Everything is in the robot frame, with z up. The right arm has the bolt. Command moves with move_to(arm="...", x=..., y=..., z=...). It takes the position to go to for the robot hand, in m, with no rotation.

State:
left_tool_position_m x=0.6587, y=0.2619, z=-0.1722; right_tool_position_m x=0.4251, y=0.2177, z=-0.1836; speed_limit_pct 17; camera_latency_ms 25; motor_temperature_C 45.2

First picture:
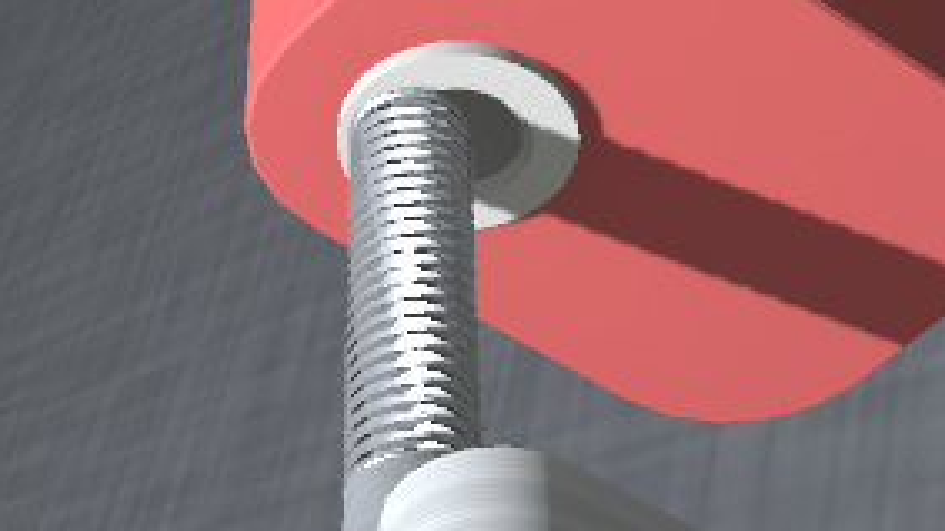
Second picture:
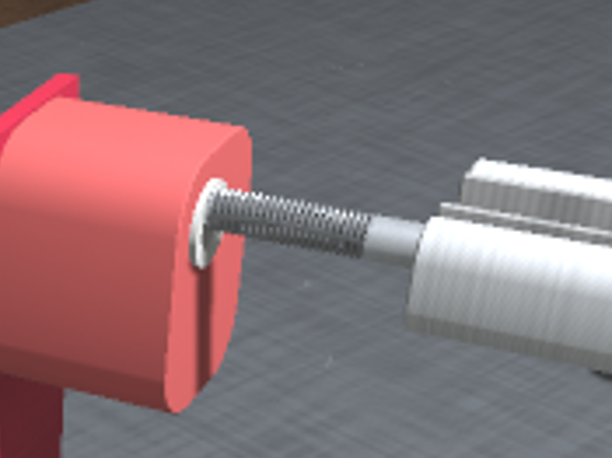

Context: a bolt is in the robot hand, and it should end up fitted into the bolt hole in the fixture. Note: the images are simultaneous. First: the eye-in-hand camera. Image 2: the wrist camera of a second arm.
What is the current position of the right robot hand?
x=0.4251, y=0.2177, z=-0.1836
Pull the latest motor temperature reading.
45.2 C
